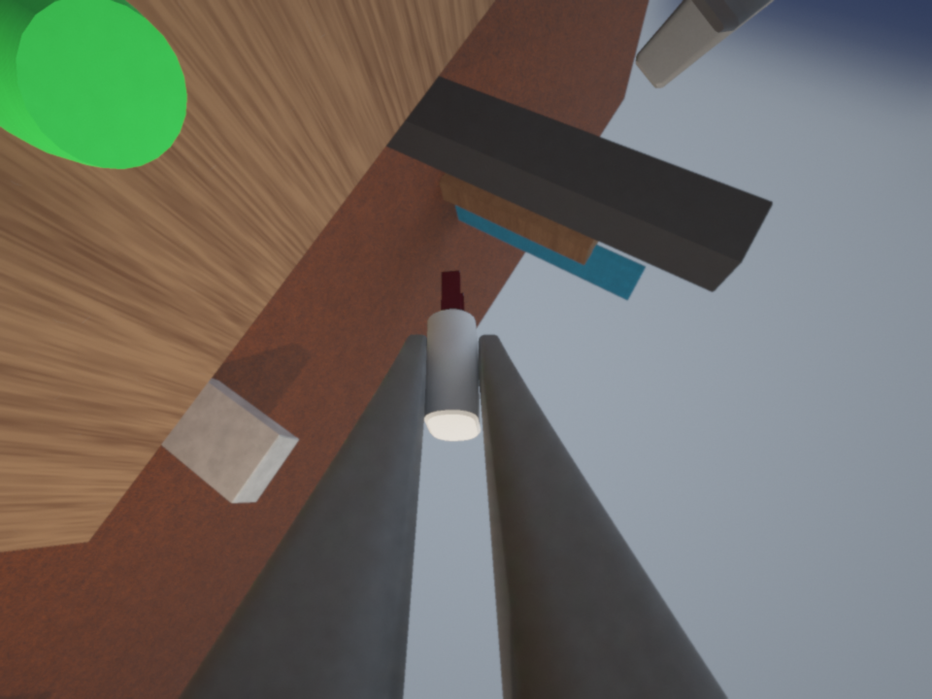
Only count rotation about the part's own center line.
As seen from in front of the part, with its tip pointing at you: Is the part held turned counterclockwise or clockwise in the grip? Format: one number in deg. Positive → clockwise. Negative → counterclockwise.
7

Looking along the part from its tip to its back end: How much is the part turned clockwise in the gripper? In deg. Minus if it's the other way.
7

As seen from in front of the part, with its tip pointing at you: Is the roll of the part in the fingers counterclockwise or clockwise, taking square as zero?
clockwise
